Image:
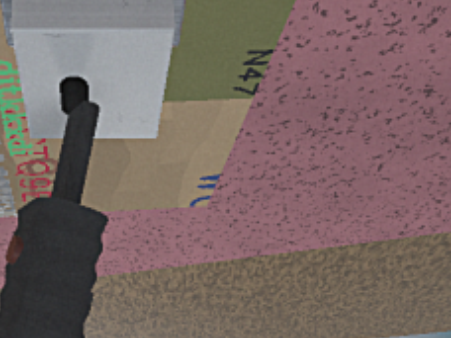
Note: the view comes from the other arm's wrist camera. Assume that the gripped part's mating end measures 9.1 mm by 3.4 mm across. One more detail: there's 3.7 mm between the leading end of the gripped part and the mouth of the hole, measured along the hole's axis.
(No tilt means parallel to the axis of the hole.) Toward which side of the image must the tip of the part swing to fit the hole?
Left

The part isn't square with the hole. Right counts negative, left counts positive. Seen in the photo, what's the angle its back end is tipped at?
11°

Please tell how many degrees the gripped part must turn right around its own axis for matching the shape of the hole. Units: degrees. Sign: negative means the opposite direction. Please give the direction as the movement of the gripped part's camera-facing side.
-27

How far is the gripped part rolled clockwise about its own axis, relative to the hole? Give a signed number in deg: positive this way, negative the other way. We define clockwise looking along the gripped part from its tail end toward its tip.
27

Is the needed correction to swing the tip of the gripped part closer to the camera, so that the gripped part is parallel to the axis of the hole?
No

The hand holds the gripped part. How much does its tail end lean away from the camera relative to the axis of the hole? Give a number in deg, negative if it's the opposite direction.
11

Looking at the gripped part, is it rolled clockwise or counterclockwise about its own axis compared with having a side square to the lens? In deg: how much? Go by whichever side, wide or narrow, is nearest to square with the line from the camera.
Clockwise, 19°

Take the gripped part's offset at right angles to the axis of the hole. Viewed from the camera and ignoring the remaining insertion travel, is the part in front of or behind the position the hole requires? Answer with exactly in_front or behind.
in_front

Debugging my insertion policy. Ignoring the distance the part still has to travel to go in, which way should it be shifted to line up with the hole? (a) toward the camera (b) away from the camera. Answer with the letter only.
b

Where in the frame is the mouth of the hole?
[74, 97]

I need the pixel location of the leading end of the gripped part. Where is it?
[83, 111]

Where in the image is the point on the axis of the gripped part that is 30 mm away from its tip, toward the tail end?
[48, 277]

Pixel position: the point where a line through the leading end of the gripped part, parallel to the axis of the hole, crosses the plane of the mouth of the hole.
[83, 94]

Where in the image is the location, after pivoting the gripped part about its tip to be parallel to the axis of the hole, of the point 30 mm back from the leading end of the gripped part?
[82, 270]
